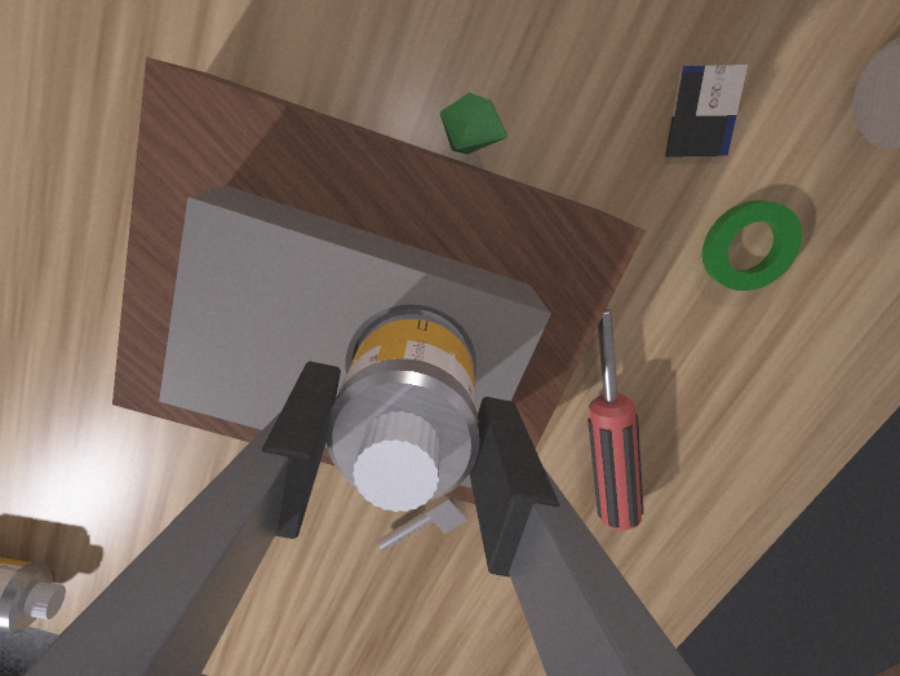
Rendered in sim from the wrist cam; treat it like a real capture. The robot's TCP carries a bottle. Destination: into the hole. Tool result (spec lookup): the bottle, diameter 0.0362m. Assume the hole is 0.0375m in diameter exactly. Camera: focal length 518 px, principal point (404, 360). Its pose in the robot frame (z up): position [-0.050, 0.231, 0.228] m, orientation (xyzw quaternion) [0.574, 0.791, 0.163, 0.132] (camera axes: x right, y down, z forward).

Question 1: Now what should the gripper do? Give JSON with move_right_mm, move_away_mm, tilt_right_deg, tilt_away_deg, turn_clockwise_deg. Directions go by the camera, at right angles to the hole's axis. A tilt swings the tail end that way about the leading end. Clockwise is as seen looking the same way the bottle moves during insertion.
{"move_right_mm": -1.1, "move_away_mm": 1.4, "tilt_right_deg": 4, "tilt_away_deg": 1, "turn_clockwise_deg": 0}

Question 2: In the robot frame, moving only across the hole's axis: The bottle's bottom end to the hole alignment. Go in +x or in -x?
+x

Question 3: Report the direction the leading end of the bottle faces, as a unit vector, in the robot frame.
[0.00, 0.07, -1.00]

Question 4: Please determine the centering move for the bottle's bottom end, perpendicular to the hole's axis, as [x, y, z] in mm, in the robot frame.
[1.7, -0.6, 0.0]
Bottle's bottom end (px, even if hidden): (414, 368)
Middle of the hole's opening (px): (410, 367)
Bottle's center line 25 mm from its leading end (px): (407, 406)
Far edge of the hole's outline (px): (410, 418)
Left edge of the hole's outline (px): (351, 366)
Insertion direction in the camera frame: [0.02, -0.41, 0.91]
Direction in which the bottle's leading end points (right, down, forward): [0.09, -0.39, 0.92]
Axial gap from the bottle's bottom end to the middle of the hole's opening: 4 mm
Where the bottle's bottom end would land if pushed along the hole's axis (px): (414, 363)
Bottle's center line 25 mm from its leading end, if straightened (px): (413, 408)
